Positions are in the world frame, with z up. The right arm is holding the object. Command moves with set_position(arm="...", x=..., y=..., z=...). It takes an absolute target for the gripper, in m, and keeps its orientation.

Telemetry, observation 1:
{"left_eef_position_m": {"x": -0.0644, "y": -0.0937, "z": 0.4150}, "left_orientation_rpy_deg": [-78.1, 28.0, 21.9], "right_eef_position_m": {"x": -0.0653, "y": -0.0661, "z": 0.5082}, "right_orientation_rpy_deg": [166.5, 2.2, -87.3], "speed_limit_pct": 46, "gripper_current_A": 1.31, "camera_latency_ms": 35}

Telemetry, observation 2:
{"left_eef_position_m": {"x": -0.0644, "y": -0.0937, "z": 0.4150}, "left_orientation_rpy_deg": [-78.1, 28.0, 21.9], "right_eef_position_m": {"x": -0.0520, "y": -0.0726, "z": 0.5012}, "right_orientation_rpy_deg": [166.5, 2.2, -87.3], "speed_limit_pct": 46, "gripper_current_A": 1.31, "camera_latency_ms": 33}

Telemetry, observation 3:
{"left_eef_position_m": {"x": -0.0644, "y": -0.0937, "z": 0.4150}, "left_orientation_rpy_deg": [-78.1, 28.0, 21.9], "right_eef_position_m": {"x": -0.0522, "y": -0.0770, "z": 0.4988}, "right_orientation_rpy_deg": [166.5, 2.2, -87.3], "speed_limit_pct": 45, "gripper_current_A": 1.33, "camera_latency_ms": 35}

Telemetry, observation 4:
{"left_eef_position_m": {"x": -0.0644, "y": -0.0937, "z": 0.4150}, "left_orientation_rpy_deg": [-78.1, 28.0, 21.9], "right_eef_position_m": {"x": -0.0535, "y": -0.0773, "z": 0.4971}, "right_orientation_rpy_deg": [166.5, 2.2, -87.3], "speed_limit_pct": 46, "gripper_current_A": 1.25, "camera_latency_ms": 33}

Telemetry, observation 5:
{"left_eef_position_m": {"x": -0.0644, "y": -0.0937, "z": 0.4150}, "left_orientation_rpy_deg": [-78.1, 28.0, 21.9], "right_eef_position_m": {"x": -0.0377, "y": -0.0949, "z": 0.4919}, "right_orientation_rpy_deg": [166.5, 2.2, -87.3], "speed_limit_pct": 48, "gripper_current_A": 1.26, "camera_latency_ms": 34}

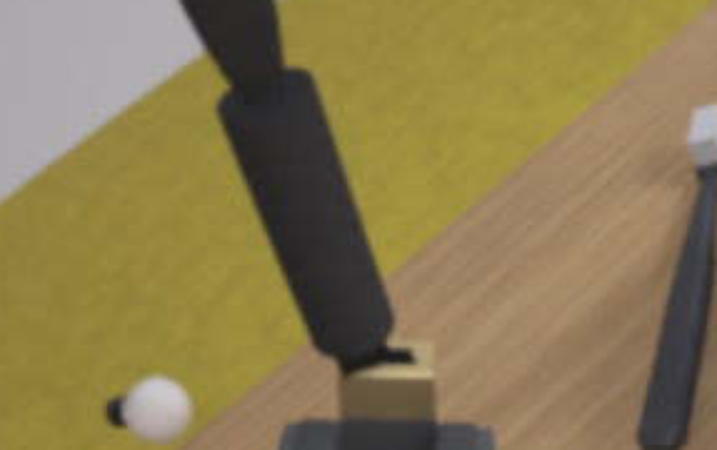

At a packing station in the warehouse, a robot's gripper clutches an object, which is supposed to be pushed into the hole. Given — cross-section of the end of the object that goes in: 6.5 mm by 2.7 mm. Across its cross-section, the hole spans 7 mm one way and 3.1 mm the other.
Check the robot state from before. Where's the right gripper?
{"x": -0.0377, "y": -0.0949, "z": 0.4919}
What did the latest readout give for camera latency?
34 ms
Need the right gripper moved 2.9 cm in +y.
set_position(arm="right", x=-0.0377, y=-0.0659, z=0.4919)
